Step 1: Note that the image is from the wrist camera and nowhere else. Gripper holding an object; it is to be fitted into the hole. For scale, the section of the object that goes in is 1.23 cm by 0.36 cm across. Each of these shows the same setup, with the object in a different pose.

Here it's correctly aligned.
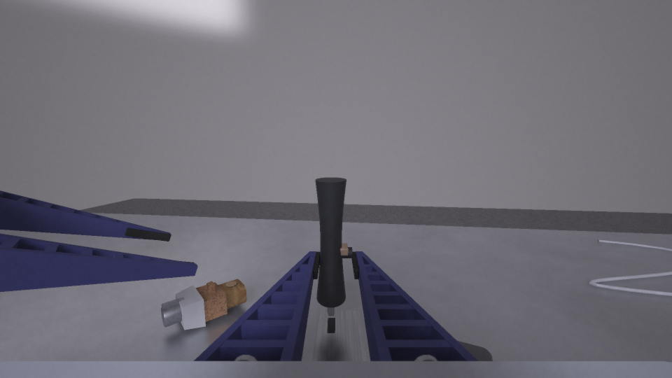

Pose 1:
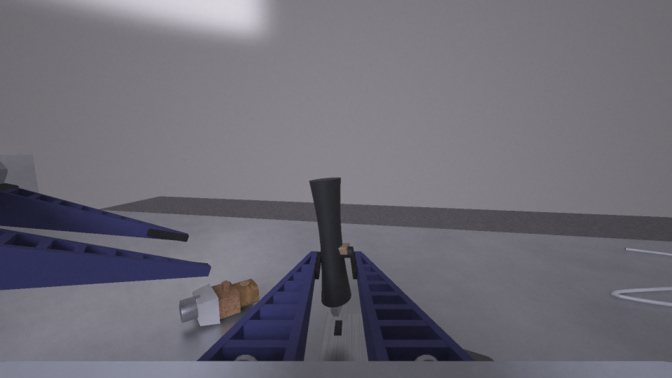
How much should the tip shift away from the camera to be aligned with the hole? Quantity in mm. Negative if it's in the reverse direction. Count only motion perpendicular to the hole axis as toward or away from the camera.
+4.4
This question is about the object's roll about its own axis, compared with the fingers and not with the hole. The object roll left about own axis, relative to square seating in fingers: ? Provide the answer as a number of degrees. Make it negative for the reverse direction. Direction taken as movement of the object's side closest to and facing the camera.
+13
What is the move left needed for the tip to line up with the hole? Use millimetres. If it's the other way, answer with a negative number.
-0.2
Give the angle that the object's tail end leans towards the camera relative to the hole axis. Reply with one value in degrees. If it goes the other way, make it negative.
-3
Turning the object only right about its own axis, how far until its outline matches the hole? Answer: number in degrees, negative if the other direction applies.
+10
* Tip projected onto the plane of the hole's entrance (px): (337, 333)

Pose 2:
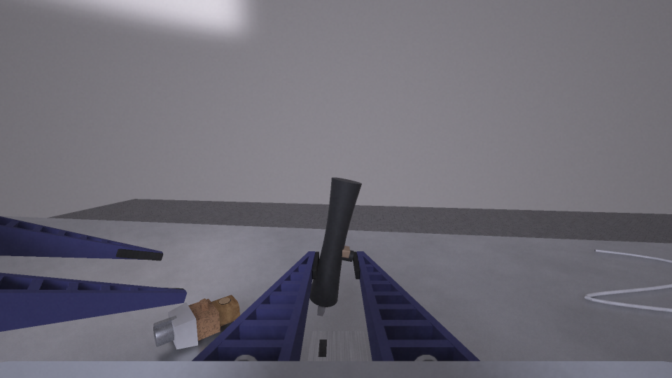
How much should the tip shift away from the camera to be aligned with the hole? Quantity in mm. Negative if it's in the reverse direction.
-1.1
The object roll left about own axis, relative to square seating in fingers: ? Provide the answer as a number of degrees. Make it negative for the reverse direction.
0
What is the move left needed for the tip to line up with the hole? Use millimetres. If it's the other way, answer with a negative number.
-1.1
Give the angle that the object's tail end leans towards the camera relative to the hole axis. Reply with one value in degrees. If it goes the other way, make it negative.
-2
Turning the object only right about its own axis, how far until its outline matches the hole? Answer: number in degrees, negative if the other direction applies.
0
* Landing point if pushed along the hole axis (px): (320, 346)

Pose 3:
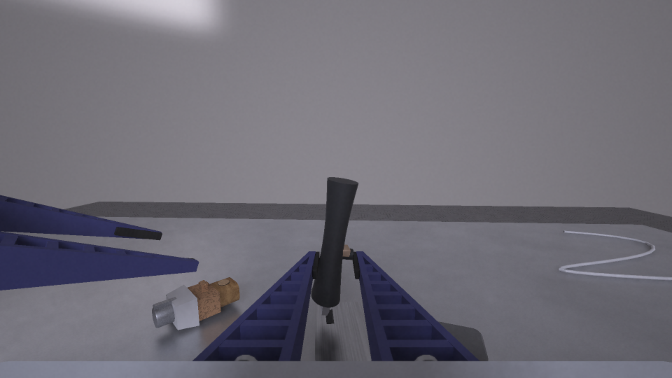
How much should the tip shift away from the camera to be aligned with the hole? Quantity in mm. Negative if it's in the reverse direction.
+4.2
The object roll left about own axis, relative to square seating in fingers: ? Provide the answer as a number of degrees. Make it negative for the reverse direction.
-9
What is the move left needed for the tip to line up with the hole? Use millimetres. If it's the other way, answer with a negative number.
-3.2
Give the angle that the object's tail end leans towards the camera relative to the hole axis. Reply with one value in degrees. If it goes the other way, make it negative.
+1
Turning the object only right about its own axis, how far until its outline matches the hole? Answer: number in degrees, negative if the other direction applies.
-4
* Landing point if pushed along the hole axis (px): (323, 321)

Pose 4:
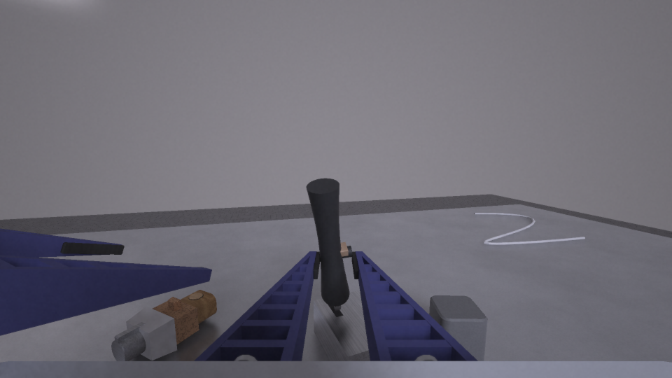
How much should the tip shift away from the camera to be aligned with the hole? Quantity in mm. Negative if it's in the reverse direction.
-1.5
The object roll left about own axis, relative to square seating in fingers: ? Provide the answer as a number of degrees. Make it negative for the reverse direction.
-8
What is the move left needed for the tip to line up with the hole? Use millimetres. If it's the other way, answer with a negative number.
+0.7
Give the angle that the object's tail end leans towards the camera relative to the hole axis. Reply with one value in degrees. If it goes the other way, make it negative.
+12
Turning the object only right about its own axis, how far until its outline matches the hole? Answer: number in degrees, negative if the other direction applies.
+16
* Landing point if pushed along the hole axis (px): (336, 308)

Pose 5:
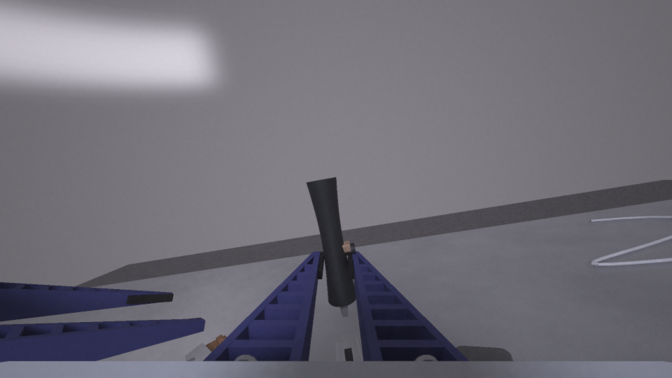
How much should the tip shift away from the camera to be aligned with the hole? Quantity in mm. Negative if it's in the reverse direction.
+0.5
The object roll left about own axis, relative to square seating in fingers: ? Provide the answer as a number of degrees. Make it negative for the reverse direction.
0
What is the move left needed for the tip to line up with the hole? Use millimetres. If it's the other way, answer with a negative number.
+2.3
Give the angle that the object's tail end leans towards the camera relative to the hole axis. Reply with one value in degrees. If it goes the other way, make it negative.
0
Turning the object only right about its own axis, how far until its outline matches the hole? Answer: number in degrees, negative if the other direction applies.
+3
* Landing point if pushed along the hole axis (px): (353, 355)

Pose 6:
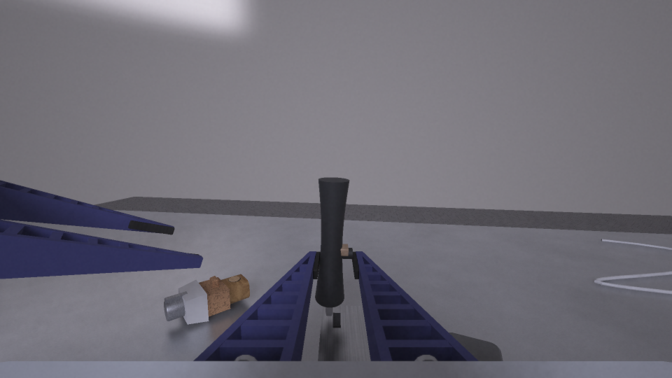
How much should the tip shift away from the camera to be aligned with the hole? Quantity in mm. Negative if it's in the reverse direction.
-1.1
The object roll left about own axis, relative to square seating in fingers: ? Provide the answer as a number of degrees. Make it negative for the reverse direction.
0
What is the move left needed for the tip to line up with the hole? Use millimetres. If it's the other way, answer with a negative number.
-3.9
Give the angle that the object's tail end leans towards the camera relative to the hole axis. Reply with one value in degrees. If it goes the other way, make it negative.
0
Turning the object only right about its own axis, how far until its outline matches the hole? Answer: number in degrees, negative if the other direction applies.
0
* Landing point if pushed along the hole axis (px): (329, 318)

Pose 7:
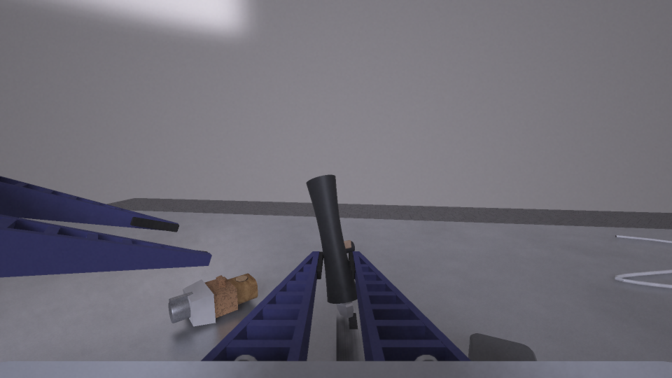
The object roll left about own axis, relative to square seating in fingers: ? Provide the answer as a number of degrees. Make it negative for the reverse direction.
-22
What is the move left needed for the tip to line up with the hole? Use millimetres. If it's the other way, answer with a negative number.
-3.1
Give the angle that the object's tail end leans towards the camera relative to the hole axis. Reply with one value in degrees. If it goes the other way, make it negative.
-18
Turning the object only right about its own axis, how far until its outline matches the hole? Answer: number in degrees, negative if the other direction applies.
-24
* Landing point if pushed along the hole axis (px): (346, 320)
